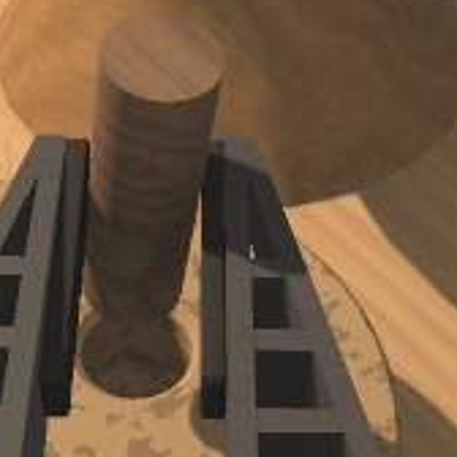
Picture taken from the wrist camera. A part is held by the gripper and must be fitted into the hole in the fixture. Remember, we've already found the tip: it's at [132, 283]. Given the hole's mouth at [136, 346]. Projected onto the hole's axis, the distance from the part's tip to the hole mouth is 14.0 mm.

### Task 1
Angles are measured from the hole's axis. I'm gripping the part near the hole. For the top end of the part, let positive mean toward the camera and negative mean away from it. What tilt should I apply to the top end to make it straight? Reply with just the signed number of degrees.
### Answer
-4
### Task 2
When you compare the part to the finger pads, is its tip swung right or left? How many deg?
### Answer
left, 6°
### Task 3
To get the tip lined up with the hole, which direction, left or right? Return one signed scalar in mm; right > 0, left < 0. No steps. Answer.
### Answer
0.1
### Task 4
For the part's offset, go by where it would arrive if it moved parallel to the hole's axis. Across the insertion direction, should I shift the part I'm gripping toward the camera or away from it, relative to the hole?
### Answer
I should shift it away from the camera.
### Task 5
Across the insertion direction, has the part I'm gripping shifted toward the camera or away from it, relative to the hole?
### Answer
It has shifted toward the camera.
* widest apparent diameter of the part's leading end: 101 px
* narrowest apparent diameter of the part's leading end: 82 px
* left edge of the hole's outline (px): [80, 349]
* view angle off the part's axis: 35°
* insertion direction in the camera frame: [0.00, 0.69, 0.72]
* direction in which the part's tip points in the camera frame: [-0.12, 0.64, 0.76]
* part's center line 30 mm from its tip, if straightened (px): [121, 83]
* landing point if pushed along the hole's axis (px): [135, 356]
